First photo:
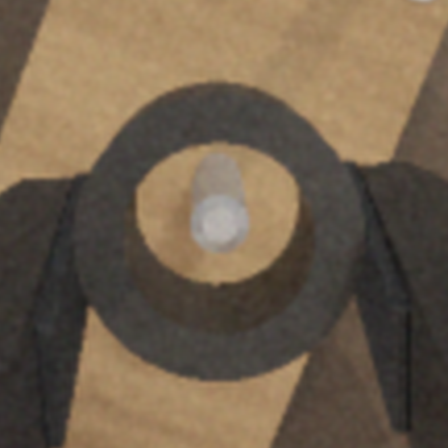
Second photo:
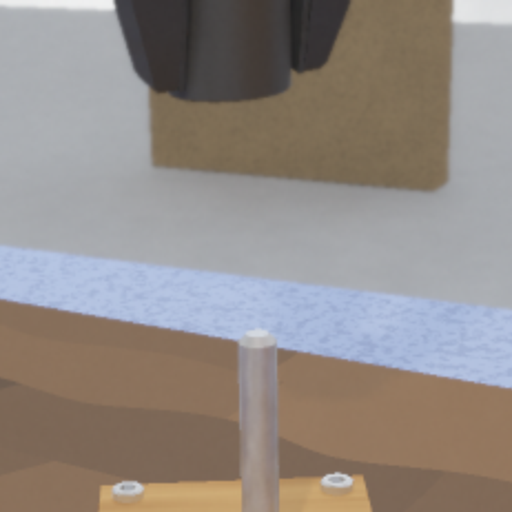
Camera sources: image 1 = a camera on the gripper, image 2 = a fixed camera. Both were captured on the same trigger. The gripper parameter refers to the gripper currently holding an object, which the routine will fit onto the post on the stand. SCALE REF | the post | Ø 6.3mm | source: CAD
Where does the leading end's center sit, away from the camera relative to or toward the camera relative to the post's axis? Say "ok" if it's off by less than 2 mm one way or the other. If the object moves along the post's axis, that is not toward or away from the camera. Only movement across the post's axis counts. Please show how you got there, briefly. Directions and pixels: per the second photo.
Leading end at (229, 89), post at (257, 333)
Gap along the axis ≈ 37.3 mm
Pushed straight on, it lands at (234, 319)
Its miss has a component of 14.3 px away from the camera
Scale that way ≈ 2.08 px/mm
Offset = 14.3 / 2.08 = 6.9 mm
Final answer: away

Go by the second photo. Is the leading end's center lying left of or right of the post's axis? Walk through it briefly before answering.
Leading end at (229, 89), post at (257, 333)
Gap along the axis ≈ 37.3 mm
Pushed straight on, it lands at (234, 319)
Its miss has a component of 22.1 px left
Scale that way ≈ 6.2 px/mm
Offset = 22.1 / 6.2 = 3.6 mm
Final answer: left

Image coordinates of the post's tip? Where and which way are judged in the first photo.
(219, 226)

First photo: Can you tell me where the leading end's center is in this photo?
(217, 203)

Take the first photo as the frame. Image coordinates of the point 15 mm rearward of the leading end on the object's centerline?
(219, 232)

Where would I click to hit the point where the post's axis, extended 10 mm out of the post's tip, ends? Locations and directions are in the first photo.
(220, 242)

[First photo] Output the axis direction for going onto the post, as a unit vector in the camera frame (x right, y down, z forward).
[-0.03, -0.18, 0.98]

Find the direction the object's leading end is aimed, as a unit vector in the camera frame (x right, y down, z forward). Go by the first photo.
[-0.04, -0.17, 0.99]

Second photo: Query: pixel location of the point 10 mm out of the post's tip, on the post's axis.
(256, 273)

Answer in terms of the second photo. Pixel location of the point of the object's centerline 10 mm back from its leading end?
(227, 22)

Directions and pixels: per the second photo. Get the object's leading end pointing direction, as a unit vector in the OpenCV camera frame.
[0.07, 0.90, 0.43]

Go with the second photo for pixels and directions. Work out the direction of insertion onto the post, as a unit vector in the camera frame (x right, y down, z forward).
[0.07, 0.89, 0.45]

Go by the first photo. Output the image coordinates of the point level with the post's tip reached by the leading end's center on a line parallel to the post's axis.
(214, 153)

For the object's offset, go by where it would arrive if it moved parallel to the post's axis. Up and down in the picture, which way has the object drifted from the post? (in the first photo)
Up

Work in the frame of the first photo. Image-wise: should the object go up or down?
Down
